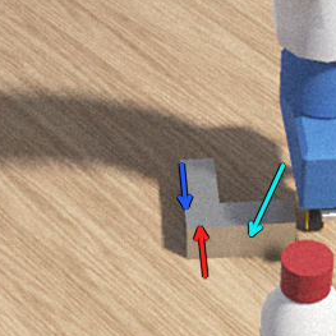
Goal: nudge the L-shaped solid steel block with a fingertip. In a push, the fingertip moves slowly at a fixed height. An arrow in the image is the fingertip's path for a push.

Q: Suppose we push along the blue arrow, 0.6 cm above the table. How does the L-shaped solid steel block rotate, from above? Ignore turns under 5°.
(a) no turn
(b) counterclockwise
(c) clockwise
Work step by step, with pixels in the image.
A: The push goes from (181, 164) to (186, 207).
In the image, it goes mostly down.
The center of mass is at (223, 216). Projected to the push's height, it's at (223, 225).
The push's line passes left of the center of mass.
Pushing down, left of the center of mass, turns it counterclockwise.
Answer: b
